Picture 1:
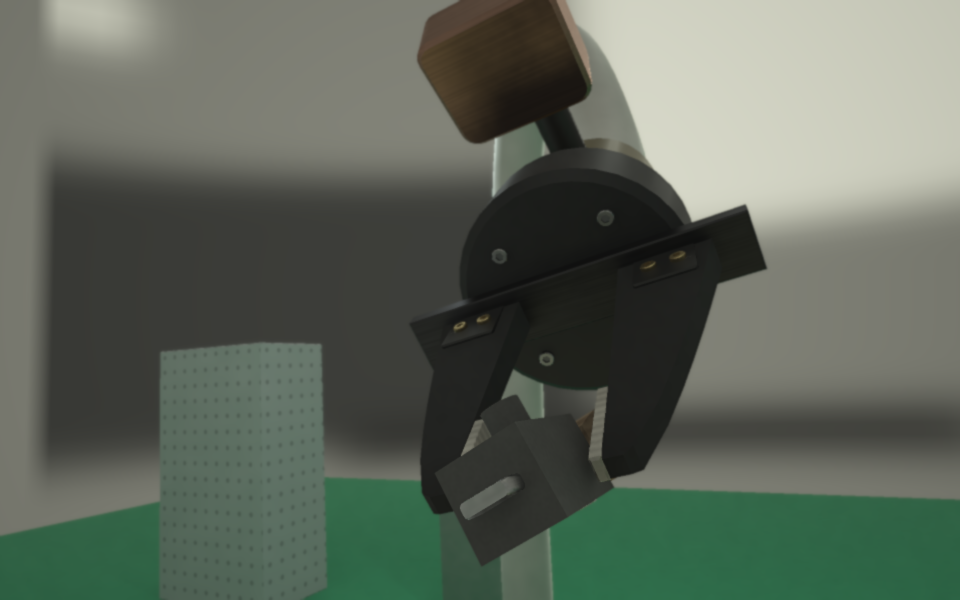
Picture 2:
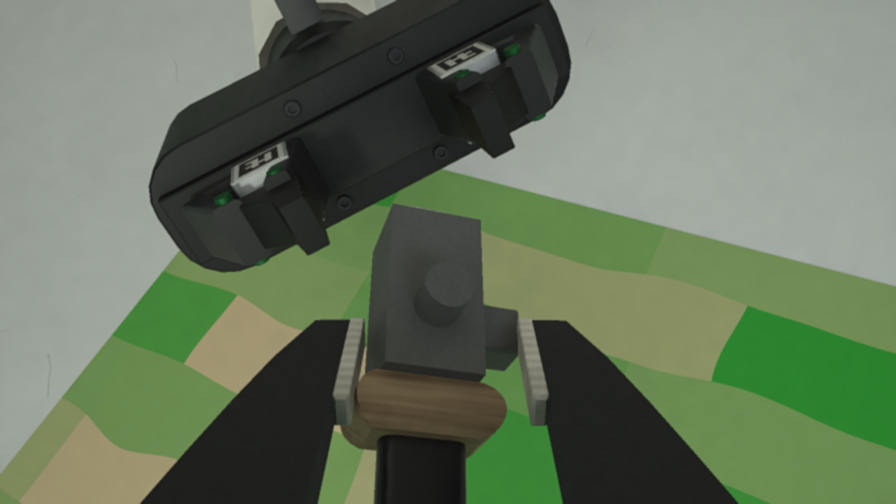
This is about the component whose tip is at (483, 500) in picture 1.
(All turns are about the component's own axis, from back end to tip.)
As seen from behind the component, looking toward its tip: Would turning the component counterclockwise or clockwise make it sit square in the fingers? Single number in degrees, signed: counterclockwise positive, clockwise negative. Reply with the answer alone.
16.9

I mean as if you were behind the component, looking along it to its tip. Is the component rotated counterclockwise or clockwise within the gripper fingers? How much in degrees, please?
clockwise, 16.9°

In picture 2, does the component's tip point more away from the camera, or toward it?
away

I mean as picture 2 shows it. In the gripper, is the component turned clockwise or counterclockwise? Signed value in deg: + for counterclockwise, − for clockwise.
-16.9
